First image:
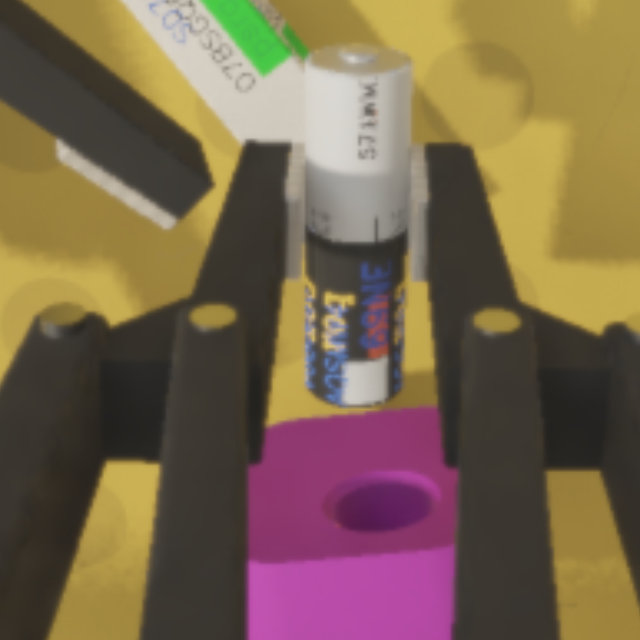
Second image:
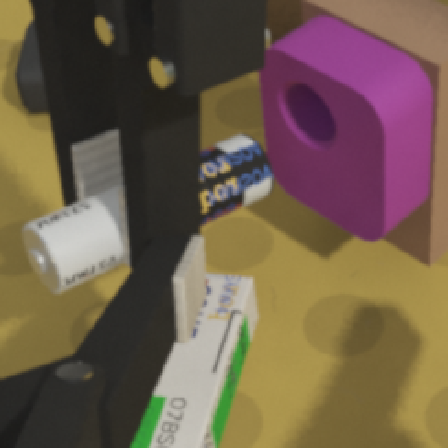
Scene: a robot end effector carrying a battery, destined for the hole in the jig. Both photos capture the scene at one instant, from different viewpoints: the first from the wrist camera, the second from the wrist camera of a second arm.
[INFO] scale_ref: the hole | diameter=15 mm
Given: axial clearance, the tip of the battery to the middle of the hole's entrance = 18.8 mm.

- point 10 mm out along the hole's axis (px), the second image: (276,138)
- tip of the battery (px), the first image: (354,383)
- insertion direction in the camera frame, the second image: [0.64, -0.54, 0.54]
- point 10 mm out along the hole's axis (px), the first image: (374,439)

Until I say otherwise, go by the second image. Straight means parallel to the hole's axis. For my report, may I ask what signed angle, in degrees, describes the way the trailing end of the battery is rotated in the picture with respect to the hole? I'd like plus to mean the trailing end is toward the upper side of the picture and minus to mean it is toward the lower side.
+10°

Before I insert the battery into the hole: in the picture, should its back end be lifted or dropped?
Dropped

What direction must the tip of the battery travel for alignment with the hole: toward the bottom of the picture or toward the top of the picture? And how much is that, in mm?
up, 2 mm
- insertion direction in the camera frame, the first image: [0.11, 0.97, 0.23]
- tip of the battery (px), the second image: (254,164)
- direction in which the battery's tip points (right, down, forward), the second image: [0.73, -0.38, 0.56]
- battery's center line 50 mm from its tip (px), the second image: (40,259)
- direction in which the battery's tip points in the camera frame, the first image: [-0.01, 0.93, 0.36]
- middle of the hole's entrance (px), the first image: (381,500)
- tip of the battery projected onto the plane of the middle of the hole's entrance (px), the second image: (313,121)
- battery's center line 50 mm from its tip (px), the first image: (359,58)
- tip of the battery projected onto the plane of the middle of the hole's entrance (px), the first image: (368,498)
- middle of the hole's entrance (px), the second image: (307,115)

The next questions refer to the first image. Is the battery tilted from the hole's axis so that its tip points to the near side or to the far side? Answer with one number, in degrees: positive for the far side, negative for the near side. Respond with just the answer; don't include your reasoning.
8

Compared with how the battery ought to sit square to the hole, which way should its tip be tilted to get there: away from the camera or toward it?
Toward it
